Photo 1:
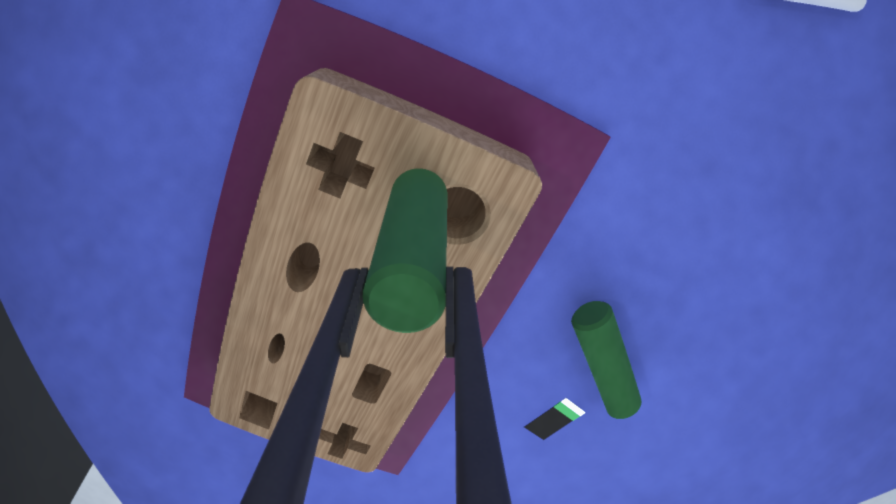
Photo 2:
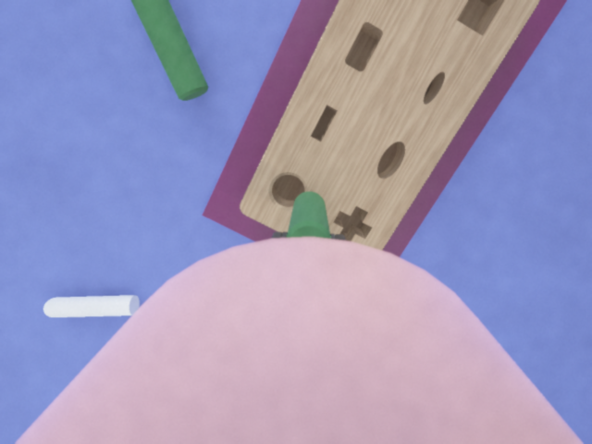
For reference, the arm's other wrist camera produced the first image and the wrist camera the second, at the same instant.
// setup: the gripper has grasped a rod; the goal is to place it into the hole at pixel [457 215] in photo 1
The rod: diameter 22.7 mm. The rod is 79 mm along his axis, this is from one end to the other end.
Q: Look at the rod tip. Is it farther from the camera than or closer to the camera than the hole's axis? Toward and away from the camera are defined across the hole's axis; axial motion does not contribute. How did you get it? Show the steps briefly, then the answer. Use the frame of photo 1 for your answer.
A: Photo 1: leading end at (419, 193), hole at (457, 215)
Photo 2: leading end at (309, 206), hole at (288, 191)
Let g be the gap along the axis, d the offset away from photo 1's camera, and s the offset to the right in photo 1
s ≈ -16.1 mm
In photo 1 it looks -9.5 mm out along the axis: 0.4 g + 0.91 d + 0.09 s = -9.5
In photo 2 it looks 5.3 mm out along the axis: 0.21 g - 0.96 d + 0.21 s = 5.3
Solving: g = 0.3 mm, d = -9.0 mm
Final answer: closer
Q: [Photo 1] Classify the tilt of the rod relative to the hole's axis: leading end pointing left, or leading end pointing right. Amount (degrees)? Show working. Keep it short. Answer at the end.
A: Leading end at (419, 193)
50 mm back along its center line: (410, 252)
If it were straight, that would be at (410, 250)
The difference has a component of 0.2 px right
At about 3.15 px/mm, that's 0.2 / 3.15 = 0.1 mm
Its tail end leans asin(0.1 / 50) = 0° that way
Final answer: 0°
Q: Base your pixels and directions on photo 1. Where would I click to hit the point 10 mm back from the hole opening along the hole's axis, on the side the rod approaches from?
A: (457, 225)
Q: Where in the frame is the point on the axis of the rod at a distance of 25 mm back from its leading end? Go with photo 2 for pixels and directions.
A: (309, 215)
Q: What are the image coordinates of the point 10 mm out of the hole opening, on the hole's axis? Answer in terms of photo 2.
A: (287, 194)
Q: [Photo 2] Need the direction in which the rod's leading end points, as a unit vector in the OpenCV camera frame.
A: [0.03, -0.25, 0.97]
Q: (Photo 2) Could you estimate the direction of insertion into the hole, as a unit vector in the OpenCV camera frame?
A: [0.03, -0.27, 0.96]
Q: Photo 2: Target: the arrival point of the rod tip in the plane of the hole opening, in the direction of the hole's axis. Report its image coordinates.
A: (309, 206)
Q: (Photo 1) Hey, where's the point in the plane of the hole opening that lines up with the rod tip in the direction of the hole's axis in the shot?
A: (419, 192)
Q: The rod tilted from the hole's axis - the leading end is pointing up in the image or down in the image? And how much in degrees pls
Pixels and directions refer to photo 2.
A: 1° down
